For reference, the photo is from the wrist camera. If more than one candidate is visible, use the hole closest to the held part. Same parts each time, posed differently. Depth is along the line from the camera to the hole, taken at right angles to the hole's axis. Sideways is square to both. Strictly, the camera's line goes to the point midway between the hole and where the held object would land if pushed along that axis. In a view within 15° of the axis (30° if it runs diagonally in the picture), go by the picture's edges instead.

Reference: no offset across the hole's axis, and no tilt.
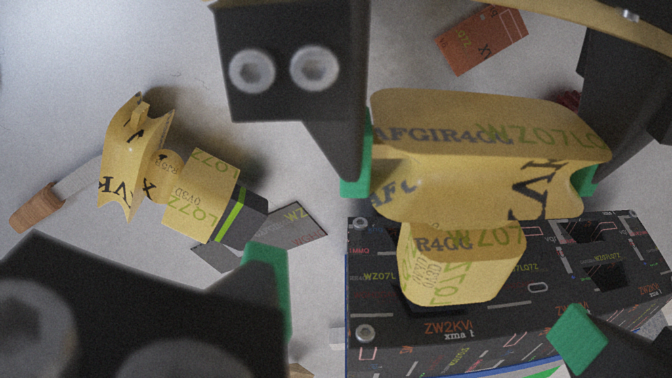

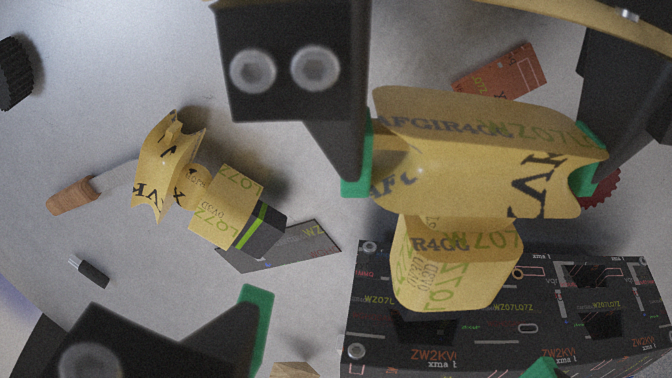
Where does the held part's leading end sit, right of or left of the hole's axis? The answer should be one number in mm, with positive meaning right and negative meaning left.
-3
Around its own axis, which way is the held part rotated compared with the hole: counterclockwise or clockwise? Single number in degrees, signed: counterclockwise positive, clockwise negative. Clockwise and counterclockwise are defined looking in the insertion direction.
8.2
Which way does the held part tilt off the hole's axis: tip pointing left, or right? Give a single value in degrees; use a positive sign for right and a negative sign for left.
-0.6
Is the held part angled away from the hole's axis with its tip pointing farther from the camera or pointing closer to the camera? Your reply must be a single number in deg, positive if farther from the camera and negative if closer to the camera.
-5.4
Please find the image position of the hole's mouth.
[426, 326]

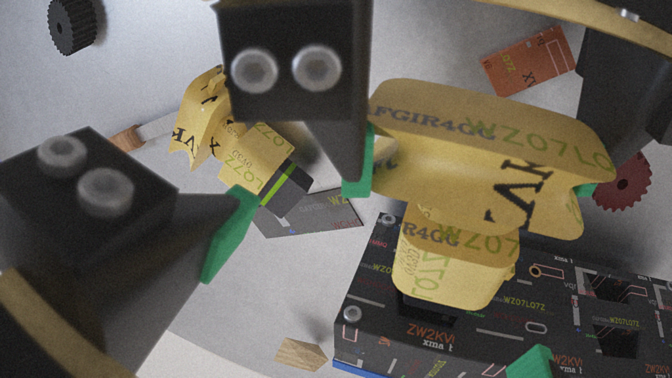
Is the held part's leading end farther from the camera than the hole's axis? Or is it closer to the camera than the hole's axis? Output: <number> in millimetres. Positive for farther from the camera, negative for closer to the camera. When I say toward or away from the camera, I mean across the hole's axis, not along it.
0
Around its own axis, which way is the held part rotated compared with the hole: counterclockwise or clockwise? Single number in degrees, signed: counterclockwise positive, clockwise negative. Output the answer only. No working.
0.0
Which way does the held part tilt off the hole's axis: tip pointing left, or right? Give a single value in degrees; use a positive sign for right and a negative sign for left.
0.2
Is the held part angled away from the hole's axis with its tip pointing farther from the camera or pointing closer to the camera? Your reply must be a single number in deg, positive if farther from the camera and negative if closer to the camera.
0.3
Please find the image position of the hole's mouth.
[429, 304]

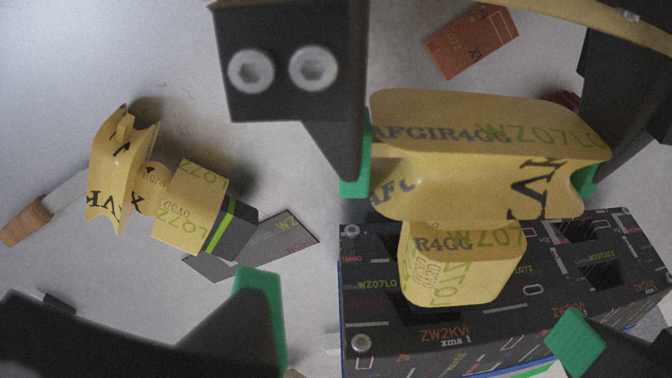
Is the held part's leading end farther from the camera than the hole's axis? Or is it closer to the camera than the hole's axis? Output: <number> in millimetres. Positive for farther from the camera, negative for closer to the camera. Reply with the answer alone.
2
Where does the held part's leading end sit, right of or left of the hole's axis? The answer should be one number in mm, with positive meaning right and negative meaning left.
1
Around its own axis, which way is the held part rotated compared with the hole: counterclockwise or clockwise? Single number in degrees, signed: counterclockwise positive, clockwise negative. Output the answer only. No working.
-3.4
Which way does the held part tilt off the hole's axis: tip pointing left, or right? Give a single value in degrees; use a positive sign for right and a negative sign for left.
0.5
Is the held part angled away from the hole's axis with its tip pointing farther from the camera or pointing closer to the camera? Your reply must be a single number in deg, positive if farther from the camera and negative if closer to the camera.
-0.4
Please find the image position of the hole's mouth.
[430, 304]

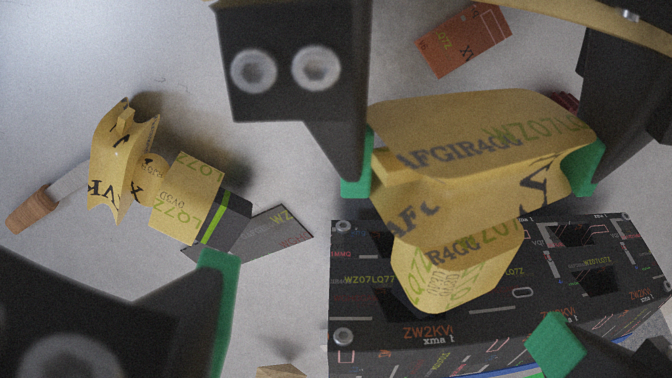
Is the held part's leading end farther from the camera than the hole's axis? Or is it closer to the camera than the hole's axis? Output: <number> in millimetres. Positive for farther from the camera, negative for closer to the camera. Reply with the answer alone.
4
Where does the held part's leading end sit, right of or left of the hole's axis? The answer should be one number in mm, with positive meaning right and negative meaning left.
6
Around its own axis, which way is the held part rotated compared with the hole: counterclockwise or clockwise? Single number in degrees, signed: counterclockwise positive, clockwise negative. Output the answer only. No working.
19.2
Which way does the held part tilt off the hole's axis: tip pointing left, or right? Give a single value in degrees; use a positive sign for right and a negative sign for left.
0.0
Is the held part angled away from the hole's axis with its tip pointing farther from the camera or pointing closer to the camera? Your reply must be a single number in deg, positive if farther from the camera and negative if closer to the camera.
0.0
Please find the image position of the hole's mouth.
[415, 302]

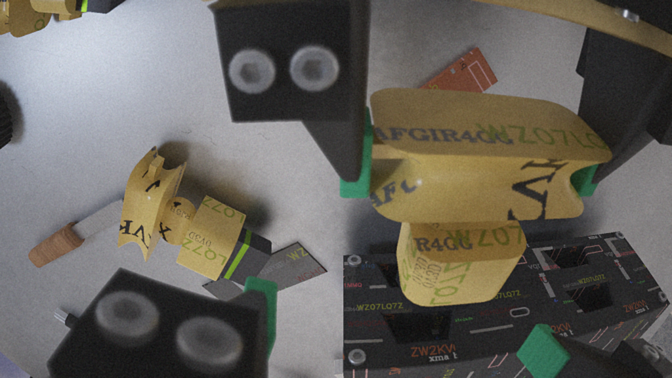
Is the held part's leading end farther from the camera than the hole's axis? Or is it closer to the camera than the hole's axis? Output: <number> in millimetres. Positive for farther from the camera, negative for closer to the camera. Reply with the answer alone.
1
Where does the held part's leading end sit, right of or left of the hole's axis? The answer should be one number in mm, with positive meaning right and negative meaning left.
3
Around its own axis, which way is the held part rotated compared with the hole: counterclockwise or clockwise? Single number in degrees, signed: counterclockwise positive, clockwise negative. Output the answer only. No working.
0.0
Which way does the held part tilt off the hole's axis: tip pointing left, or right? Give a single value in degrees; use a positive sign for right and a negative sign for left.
-4.7
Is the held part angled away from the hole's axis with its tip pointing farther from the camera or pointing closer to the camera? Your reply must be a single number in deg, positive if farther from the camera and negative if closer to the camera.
5.0
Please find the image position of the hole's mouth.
[421, 324]

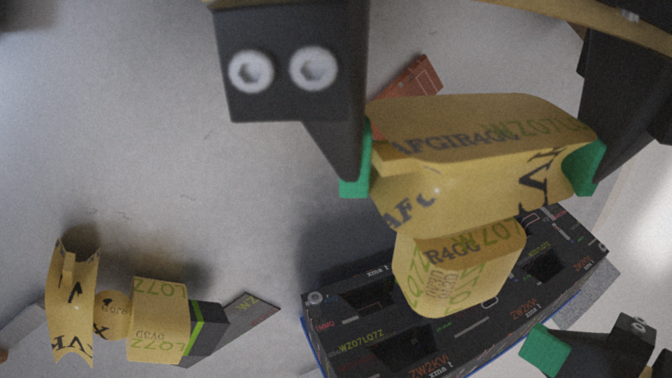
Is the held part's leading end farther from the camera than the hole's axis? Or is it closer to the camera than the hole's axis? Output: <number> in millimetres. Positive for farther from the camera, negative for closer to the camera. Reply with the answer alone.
7
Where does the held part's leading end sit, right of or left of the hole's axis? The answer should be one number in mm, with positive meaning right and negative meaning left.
3
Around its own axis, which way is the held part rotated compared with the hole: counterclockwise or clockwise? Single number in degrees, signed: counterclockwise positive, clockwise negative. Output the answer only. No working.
-7.5
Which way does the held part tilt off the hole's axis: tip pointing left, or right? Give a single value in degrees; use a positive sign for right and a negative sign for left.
1.1
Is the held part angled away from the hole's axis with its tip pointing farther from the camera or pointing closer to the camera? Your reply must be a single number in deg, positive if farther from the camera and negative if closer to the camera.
-2.2
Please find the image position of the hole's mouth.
[408, 345]
